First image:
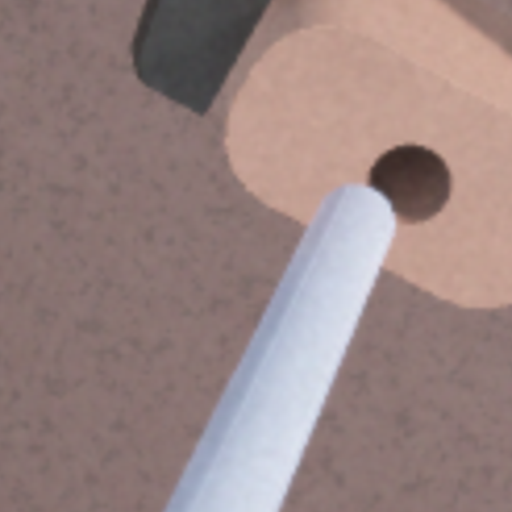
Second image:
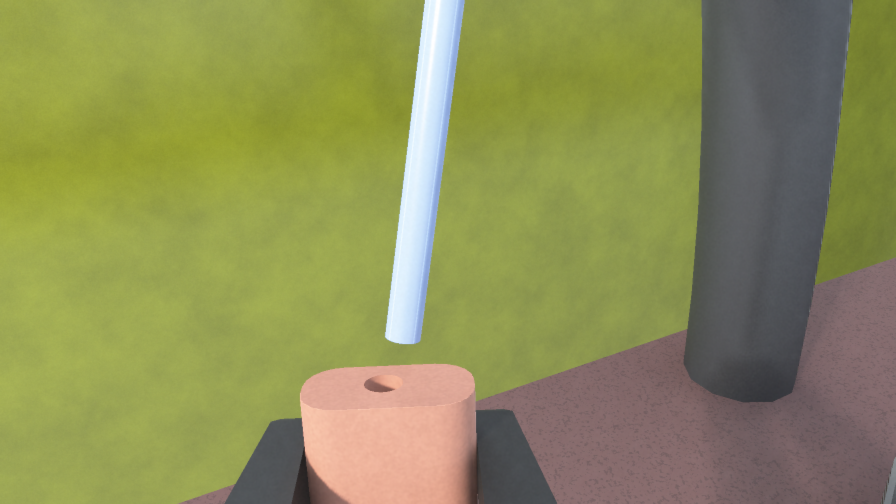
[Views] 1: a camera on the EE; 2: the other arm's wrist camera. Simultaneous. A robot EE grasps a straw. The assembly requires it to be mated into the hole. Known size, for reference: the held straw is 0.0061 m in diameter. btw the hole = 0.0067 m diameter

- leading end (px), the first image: (355, 222)
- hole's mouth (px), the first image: (409, 184)
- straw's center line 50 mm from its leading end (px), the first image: (237, 476)
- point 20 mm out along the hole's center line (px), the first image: (422, 276)
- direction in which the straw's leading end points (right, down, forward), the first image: [0.17, -0.30, 0.94]
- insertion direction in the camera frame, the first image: [0.00, -0.34, 0.94]
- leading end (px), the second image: (402, 337)
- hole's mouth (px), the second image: (383, 383)
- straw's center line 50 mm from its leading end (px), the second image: (440, 36)
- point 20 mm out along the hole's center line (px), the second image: (376, 271)
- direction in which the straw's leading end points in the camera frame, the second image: [-0.13, 0.97, 0.22]
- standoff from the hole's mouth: 7 mm
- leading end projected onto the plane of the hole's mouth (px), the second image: (404, 375)
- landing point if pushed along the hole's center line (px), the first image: (352, 191)
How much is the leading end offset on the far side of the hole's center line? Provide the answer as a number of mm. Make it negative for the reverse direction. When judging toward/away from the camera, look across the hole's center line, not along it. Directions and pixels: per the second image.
2
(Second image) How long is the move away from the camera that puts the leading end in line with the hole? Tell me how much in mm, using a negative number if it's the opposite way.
-2
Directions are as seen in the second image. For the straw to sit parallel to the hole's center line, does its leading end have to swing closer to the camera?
no
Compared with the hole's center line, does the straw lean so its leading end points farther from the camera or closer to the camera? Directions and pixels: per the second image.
closer
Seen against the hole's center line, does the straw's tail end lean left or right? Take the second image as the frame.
right
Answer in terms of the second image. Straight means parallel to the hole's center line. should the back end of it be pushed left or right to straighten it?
left
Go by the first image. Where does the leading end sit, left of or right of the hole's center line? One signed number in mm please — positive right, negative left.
-4
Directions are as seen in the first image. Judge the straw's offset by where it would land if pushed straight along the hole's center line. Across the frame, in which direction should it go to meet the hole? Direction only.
right
